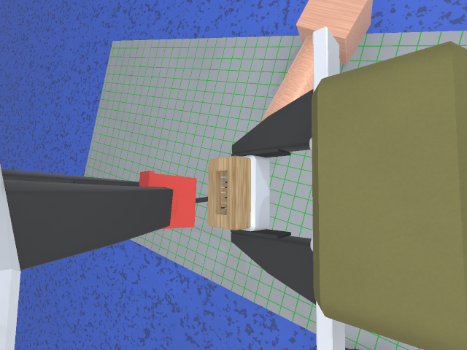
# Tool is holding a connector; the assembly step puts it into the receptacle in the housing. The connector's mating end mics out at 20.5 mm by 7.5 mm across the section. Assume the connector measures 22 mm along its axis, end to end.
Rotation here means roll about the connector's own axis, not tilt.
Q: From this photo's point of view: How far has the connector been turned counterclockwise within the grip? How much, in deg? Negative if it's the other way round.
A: 9
